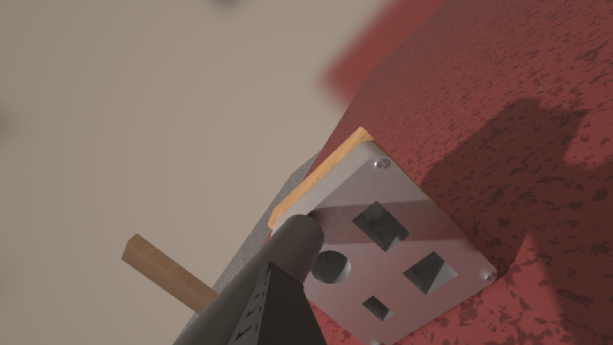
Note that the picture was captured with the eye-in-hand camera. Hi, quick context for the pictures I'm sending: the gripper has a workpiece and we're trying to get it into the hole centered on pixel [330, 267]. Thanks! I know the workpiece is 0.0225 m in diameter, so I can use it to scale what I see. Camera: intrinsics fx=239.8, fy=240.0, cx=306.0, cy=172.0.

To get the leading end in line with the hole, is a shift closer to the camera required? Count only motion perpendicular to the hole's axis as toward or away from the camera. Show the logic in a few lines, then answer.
Leading end at [304, 232], hole at [330, 267]
Gap along the axis ≈ 5.0 mm
Pushed straight in, it lands at [305, 227]
Its miss has a component of 39.5 px closer to the camera
Scale that way ≈ 1.55 px/mm
Offset = 39.5 / 1.55 = 25.5 mm
=> no
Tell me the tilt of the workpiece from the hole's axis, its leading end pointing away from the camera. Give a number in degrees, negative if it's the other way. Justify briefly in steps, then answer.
Leading end at [304, 232]
20 mm back along its center line: [288, 255]
If it were straight, that would be at [301, 257]
The difference has a component of 0.6 px closer to the camera
At about 1.92 px/mm, that's 0.6 / 1.92 = 0.3 mm
Its rear end leans asin(0.3 / 20) = 1° that way, so its leading end points farther from the camera
=> 1
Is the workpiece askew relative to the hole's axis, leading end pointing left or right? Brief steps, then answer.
Leading end at [304, 232]
20 mm back along its center line: [288, 255]
If it were straight, that would be at [301, 257]
The difference has a component of 13.3 px left
At about 2.27 px/mm, that's 13.3 / 2.27 = 5.9 mm
Its rear end leans asin(5.9 / 20) = 17° that way, so its leading end points right
=> right
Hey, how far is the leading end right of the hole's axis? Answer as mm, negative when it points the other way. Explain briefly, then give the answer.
Leading end at [304, 232], hole at [330, 267]
Gap along the axis ≈ 5.0 mm
Pushed straight in, it lands at [305, 227]
Its miss has a component of 25.6 px left
Scale that way ≈ 1.82 px/mm
Offset = 25.6 / 1.82 = 14.1 mm
=> -14.1
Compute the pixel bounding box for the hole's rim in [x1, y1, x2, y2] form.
[310, 250, 350, 283]
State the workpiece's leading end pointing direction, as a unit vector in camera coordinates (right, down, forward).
[0.35, -0.28, 0.90]
